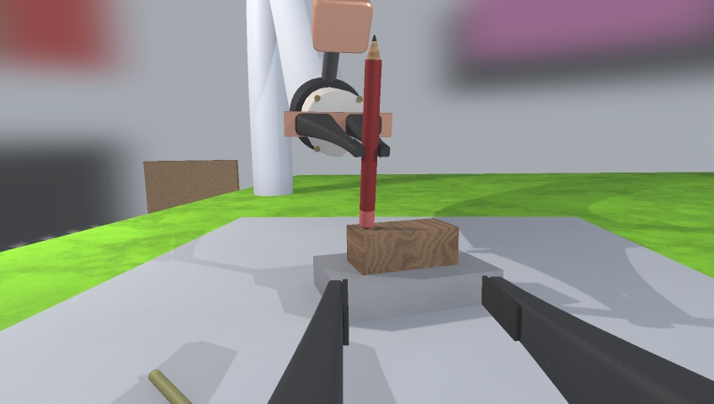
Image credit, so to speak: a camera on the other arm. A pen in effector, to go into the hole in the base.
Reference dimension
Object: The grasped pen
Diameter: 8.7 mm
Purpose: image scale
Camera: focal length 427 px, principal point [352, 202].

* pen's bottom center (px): [366, 226]
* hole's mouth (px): [373, 228]
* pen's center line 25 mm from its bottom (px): [368, 183]
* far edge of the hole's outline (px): [373, 226]
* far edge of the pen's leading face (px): [366, 224]
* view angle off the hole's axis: 78.2 degrees
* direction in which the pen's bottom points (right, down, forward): [-0.03, 0.96, 0.29]
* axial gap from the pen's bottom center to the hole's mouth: 1 mm
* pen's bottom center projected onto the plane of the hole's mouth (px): [366, 227]
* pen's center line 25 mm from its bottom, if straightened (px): [365, 182]
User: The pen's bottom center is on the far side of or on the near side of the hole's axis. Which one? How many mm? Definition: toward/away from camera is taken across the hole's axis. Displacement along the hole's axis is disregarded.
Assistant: Hard to tell from this view: probably between 7 mm to the near side and 6 mm to the far side. A closer look or another angle would help.
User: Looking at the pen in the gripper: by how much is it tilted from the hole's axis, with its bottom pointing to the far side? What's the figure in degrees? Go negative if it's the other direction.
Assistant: +8.4
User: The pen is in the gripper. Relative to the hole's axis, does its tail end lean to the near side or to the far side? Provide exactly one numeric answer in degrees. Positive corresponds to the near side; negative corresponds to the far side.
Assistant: +8.4
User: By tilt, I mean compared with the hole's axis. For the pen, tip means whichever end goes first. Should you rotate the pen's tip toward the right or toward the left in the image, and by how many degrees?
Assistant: Toward the right, 3.3°
